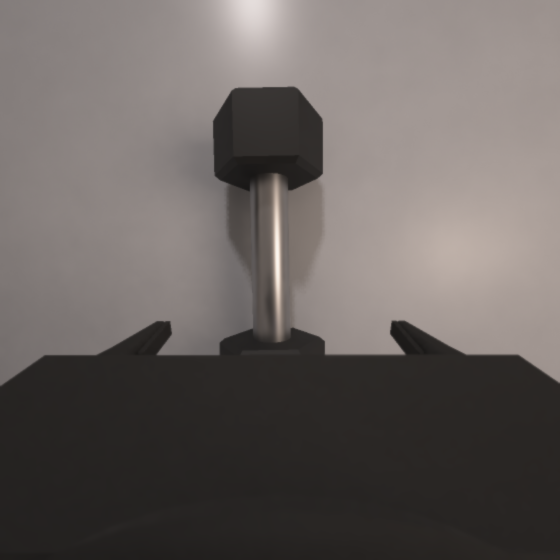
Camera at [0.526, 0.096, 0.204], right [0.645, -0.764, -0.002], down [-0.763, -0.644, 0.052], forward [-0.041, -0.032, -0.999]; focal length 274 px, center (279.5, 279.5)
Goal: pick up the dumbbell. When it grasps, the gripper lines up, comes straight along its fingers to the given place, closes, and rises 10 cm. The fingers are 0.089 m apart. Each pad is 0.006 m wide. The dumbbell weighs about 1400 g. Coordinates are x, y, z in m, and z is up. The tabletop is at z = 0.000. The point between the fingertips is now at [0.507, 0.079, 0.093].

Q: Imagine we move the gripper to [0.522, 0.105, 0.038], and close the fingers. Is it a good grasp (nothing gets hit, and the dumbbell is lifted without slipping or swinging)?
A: No.
